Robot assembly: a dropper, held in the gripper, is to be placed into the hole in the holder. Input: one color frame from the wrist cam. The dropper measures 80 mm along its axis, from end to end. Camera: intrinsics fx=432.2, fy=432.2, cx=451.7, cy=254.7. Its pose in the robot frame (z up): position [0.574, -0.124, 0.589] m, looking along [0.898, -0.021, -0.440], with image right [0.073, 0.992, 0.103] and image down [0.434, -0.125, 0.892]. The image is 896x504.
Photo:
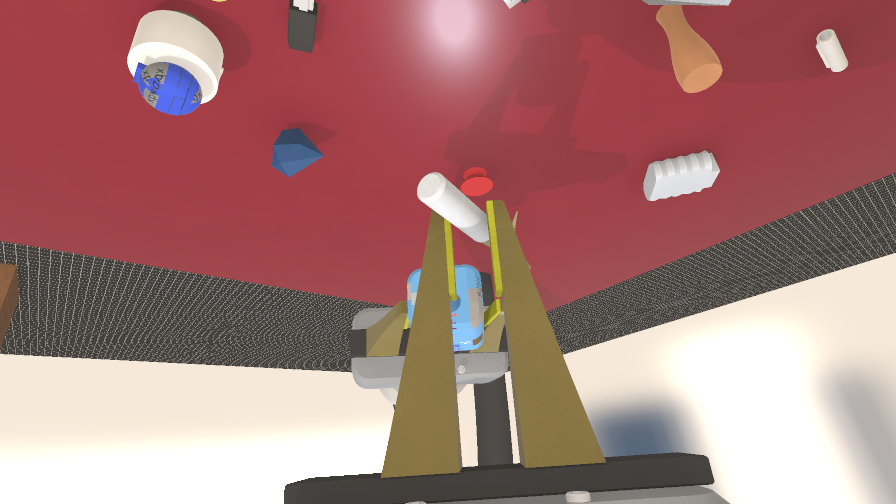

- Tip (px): (529, 267)
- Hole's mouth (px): (449, 301)
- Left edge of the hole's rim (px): (437, 300)
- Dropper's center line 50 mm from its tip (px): (477, 225)
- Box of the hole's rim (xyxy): [437, 290, 460, 312]
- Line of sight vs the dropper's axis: 25.1 degrees
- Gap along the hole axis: 1.9 mm
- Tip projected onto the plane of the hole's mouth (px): (528, 268)

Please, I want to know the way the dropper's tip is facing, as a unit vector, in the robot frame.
[0.90, 0.42, -0.05]

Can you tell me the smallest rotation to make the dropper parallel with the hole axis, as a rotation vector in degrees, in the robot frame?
[-2, 1, -25]

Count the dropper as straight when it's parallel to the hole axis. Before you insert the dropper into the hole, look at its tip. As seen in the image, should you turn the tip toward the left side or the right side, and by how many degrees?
The left side, 24.7 degrees

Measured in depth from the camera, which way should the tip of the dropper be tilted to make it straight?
Toward the camera

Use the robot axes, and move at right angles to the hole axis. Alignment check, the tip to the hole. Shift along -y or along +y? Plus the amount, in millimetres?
-y, 35.1 mm

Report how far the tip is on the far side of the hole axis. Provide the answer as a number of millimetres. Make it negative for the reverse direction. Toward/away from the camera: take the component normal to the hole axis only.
16.1

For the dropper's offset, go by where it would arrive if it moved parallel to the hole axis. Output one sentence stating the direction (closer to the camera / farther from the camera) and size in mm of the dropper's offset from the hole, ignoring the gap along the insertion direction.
The dropper is 16.1 mm farther from the camera.

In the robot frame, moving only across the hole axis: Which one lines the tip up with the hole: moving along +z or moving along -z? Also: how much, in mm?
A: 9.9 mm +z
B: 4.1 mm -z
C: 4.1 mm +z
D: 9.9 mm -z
A
